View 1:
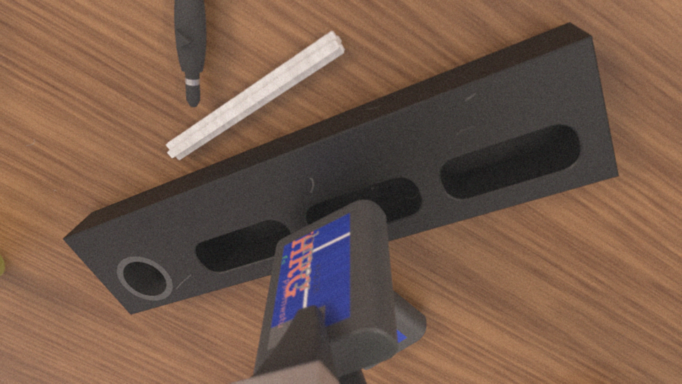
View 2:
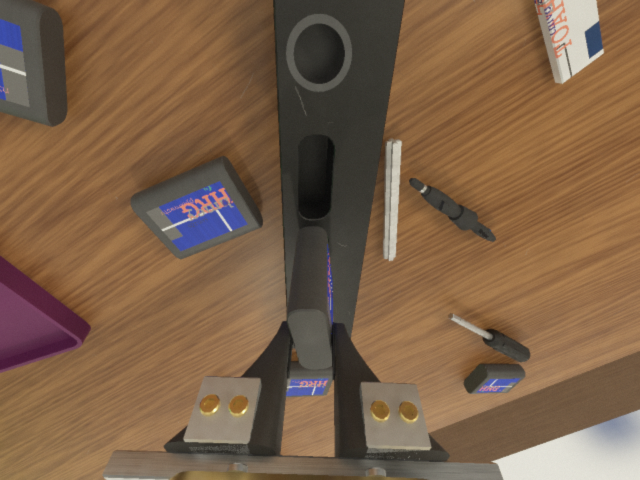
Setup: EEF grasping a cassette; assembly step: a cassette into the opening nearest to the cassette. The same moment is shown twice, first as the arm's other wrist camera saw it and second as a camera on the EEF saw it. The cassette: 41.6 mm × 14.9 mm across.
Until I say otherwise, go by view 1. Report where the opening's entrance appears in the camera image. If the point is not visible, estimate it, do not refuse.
x=361, y=210
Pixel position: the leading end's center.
x=329, y=233
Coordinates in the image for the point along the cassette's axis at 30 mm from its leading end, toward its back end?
x=325, y=304
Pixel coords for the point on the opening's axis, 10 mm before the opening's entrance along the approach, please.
x=359, y=227
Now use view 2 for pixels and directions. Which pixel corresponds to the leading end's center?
x=315, y=257
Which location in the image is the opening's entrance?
x=313, y=263
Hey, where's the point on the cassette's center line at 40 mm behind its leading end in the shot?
x=312, y=322
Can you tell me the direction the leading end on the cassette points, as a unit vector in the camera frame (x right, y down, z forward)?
[0.02, -0.62, 0.79]
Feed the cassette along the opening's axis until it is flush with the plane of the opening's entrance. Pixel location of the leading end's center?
x=313, y=247
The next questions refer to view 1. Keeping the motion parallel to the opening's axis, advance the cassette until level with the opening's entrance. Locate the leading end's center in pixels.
x=333, y=219
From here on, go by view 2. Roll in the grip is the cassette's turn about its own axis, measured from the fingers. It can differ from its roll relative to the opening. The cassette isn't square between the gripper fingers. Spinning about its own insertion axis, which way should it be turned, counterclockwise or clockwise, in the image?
clockwise
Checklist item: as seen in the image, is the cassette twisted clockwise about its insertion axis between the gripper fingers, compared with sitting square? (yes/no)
No
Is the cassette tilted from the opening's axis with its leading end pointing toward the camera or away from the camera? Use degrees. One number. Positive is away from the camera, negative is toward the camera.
-2
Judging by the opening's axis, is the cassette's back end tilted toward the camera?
no
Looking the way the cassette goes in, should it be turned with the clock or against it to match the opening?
With it
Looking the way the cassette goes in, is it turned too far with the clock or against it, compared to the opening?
Against it
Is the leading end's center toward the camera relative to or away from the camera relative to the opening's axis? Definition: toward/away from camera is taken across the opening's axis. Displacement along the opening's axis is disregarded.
toward
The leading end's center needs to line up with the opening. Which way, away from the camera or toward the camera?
away
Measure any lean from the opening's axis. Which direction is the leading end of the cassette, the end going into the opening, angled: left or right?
right
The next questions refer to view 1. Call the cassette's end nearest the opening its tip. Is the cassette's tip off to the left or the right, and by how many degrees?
The left, 8°
